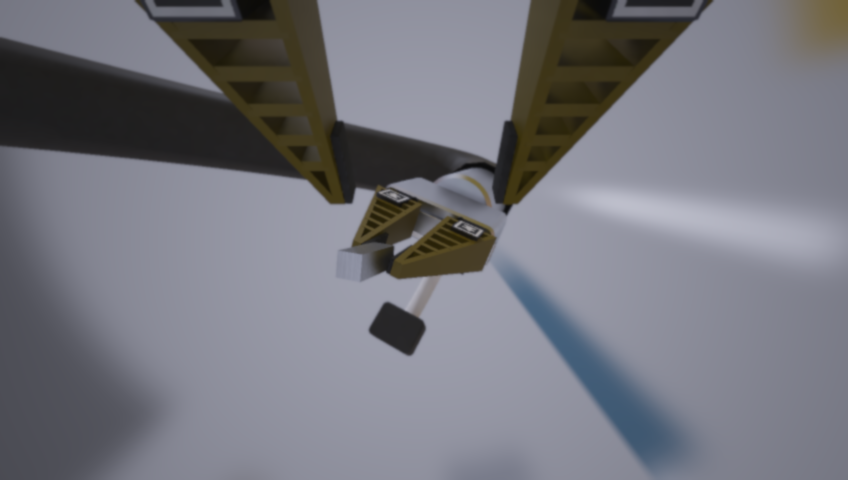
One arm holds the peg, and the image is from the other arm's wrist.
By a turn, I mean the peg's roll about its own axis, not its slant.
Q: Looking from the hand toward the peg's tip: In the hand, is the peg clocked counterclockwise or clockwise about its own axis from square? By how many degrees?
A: Clockwise, 16 degrees
